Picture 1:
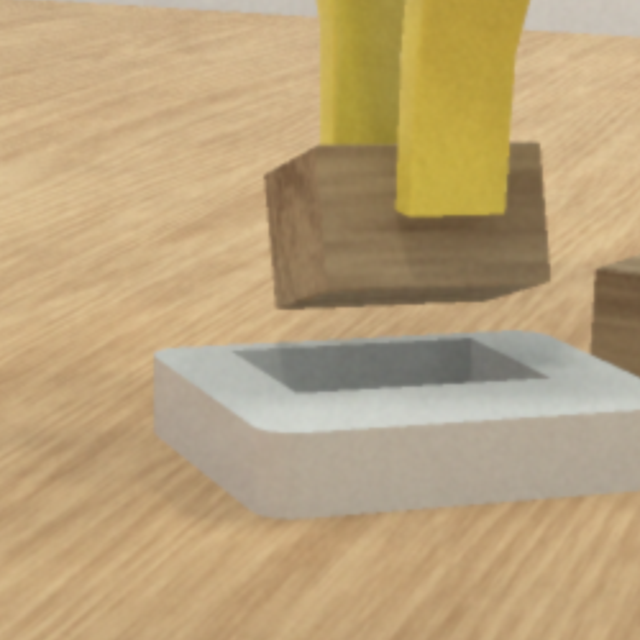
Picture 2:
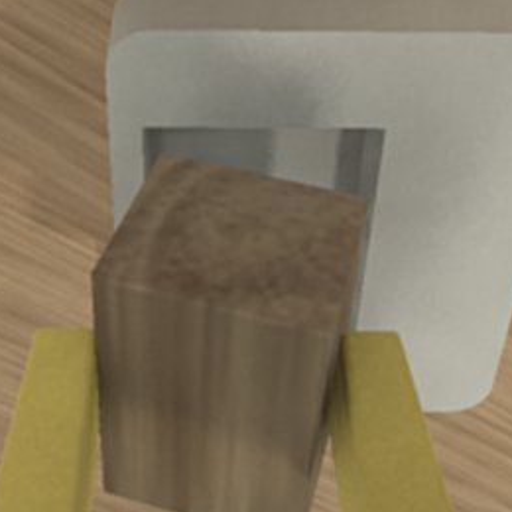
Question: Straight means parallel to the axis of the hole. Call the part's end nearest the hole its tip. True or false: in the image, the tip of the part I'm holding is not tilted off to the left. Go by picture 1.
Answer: True
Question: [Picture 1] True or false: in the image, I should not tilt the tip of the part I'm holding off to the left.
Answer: False
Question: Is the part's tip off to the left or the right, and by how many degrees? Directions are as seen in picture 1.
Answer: The right, 7°
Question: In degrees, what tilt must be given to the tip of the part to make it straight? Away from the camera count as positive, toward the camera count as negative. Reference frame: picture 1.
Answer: +17°
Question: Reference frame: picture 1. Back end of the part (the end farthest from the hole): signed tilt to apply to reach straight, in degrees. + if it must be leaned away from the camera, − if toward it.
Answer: -17°
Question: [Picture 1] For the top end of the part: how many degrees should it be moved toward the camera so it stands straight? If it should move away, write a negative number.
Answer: +17°
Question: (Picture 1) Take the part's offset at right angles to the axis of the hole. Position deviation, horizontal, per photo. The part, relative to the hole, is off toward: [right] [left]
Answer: Right
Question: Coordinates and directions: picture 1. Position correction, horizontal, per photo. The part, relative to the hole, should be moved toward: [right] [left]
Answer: Left
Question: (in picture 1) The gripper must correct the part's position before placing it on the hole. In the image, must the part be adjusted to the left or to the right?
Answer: To the left
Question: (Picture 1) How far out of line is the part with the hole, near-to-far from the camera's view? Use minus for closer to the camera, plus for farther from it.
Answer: +3.0 mm
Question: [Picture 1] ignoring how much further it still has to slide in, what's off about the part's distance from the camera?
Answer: it's too far
